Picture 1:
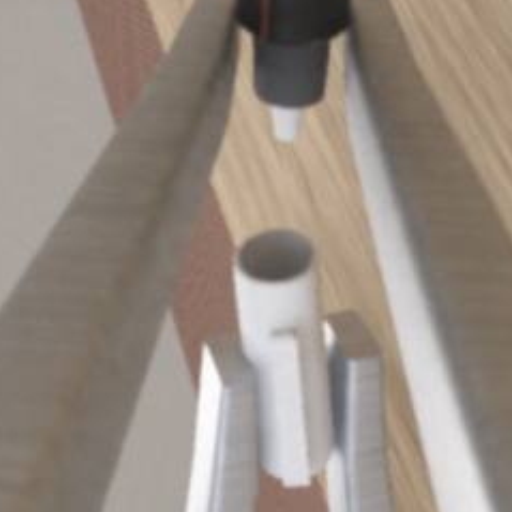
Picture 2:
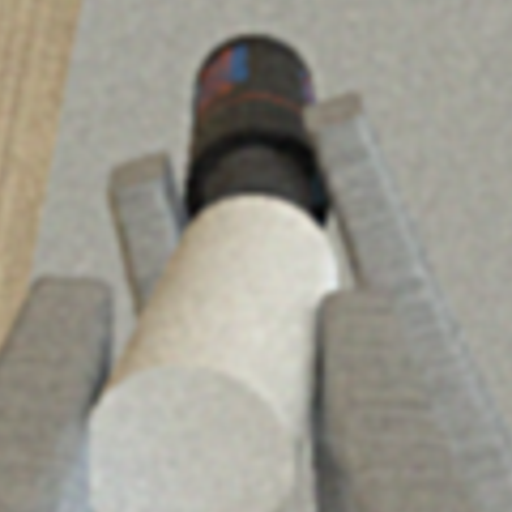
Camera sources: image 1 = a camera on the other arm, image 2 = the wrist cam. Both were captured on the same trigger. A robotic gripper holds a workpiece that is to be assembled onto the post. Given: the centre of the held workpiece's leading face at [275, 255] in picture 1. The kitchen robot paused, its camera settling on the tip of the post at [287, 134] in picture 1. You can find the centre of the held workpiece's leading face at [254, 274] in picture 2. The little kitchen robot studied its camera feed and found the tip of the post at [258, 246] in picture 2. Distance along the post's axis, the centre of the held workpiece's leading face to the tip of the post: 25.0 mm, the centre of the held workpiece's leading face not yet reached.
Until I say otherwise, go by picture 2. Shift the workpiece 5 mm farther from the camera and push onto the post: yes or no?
No. Swing the workpiece's tail end 6.6° right, pivoting on its leading end. Then make that move, and slide it straight on.

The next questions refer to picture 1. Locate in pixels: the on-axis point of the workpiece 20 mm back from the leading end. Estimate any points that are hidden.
[285, 353]

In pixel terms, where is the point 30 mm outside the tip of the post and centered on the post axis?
[279, 301]

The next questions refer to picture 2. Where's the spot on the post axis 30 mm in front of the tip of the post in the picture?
[262, 347]

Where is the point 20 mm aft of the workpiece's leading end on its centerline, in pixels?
[225, 357]

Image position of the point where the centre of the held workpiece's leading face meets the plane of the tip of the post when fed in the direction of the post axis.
[252, 199]

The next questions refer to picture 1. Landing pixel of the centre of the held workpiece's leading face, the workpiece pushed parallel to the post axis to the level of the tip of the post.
[281, 117]

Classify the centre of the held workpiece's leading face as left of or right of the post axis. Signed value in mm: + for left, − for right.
1
